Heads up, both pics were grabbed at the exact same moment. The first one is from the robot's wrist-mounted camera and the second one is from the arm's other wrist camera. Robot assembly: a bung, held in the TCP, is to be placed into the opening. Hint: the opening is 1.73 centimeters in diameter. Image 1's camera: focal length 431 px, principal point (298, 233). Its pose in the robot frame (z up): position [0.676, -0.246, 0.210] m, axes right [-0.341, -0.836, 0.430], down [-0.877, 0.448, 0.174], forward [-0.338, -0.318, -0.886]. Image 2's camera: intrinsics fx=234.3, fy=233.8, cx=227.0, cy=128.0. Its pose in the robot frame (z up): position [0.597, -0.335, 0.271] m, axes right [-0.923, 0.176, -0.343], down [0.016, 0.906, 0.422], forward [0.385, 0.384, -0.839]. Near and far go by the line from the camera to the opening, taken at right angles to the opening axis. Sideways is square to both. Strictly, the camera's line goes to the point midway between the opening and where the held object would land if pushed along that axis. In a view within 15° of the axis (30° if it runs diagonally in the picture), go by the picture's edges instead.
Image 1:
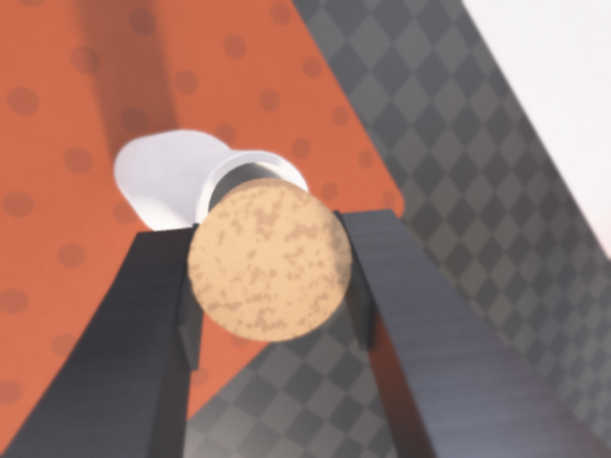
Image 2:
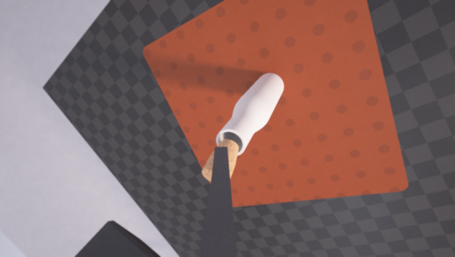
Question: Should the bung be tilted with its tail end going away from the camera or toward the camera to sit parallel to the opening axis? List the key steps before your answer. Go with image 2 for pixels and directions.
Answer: Leading end at (229, 145)
10 mm back along its center line: (224, 157)
If it were straight, that would be at (224, 153)
The difference has a component of 3.9 px away from the camera
At about 1.24 px/mm, that's 3.9 / 1.24 = 3.1 mm
Its tail end leans asin(3.1 / 10) = 18° that way, so its leading end points toward the camera
So: toward

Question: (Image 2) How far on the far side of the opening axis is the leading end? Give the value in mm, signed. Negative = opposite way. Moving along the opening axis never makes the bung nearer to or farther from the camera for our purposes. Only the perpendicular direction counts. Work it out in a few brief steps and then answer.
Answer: Image 2: leading end at (229, 145), opening at (230, 143)
Image 1: leading end at (267, 220), opening at (257, 213)
Let g be the gap along the axis, d the offset away from image 2's camera, and s the offset to the right in image 2
s ≈ 0.6 mm
In image 2 it looks 1.5 mm out along the axis: 0.58 g + 0.82 d = 1.5
In image 1 it looks 1.9 mm out along the axis: 0.37 g - 0.93 d + 0.09 s = 1.9
Solving: g = 3.5 mm, d = -0.6 mm
So: -0.6
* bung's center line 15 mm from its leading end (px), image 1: (269, 243)
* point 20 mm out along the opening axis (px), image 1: (310, 233)
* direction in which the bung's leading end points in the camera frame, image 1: [-0.09, -0.23, 0.97]
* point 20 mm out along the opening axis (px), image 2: (219, 158)
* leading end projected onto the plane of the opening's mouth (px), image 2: (231, 143)
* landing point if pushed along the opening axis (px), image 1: (259, 217)

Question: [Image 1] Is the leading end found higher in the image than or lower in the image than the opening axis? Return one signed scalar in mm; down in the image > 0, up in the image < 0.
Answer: 0.6
